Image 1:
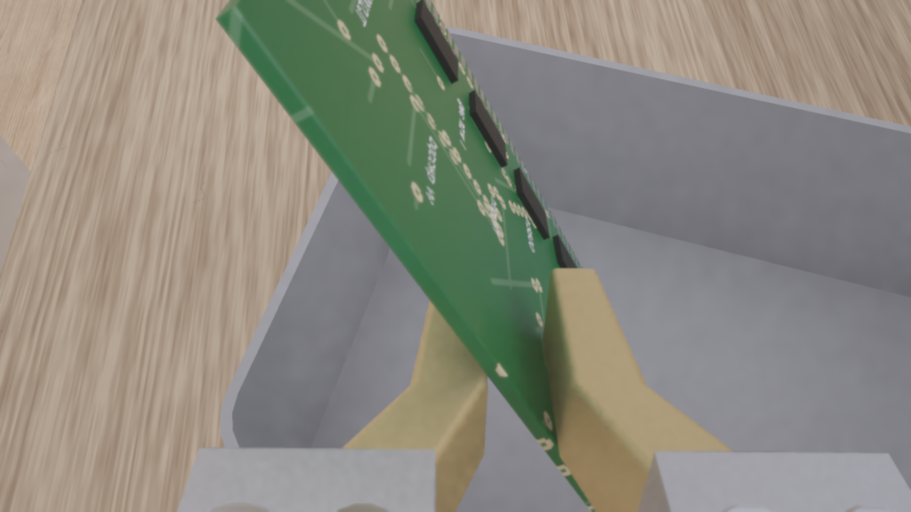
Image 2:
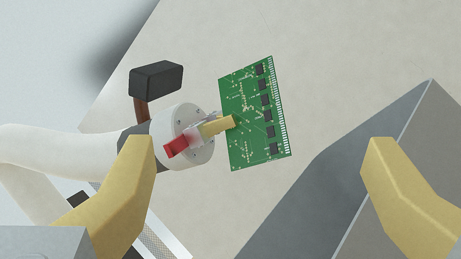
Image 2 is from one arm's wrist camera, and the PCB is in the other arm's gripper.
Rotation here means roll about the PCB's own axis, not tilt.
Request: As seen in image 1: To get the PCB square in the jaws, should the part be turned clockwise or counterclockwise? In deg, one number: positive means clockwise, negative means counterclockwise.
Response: 30
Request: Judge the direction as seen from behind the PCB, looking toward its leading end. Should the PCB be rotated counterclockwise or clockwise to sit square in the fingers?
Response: Clockwise
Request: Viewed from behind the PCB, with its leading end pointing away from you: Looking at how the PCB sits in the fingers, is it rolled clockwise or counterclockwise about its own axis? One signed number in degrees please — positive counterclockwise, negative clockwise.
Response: 30
